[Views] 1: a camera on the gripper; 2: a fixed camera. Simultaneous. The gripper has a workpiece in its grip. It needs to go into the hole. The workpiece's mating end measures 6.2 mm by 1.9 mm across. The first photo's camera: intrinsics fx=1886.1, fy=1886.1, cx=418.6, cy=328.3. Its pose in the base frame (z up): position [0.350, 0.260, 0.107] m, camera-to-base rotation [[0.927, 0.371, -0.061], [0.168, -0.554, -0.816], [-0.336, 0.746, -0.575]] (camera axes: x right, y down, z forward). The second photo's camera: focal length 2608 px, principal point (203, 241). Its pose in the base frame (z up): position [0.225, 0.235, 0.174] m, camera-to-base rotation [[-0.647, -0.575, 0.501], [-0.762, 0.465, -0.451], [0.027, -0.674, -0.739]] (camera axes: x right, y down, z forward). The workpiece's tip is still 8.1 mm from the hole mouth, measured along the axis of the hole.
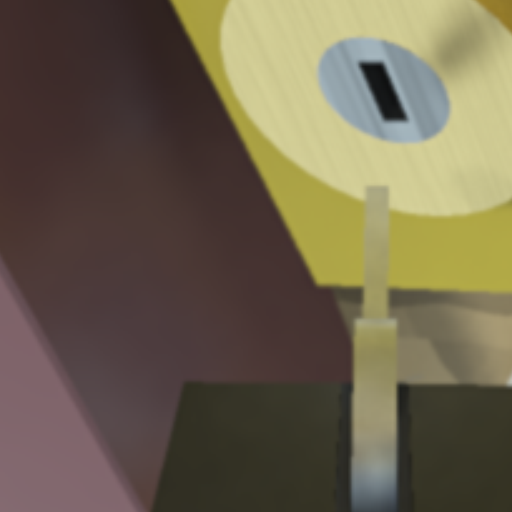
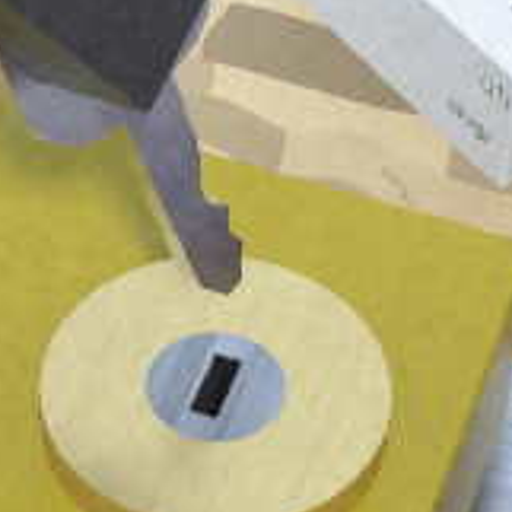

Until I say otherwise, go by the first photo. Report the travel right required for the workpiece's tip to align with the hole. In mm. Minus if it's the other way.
-3

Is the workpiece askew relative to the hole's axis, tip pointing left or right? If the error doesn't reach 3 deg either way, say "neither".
Left

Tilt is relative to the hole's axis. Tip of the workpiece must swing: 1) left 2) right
2

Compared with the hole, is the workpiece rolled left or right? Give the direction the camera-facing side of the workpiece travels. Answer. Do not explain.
Right

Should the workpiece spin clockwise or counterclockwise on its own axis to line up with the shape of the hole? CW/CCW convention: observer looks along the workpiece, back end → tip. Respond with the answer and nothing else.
Counterclockwise

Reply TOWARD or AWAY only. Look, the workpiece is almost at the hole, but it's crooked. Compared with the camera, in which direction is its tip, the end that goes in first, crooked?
AWAY

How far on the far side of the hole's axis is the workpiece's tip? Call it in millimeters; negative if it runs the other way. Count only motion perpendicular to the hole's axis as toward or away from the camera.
3

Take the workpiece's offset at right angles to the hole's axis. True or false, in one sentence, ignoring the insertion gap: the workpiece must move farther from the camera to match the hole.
False, it must not move farther from the camera.
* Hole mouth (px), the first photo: (383, 91)
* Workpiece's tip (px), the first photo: (376, 194)
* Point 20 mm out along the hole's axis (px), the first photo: (296, 260)
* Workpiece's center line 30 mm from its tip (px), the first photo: (374, 460)
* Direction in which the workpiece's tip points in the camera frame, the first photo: [-0.01, -0.70, 0.71]
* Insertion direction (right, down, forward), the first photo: [0.34, -0.75, 0.58]
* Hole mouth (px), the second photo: (216, 386)
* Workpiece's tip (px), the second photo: (226, 285)
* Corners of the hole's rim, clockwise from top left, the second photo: (215, 353), (243, 361), (216, 419), (188, 410)
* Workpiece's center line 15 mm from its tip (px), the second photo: (167, 155)
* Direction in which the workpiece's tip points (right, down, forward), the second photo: [0.33, 0.72, 0.62]
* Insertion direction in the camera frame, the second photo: [-0.03, 0.67, 0.74]
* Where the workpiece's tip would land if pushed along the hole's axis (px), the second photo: (223, 346)
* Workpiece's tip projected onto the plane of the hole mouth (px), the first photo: (409, 129)

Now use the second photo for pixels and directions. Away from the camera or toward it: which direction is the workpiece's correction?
Toward the camera.

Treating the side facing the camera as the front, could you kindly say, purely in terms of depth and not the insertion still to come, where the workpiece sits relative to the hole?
Behind it
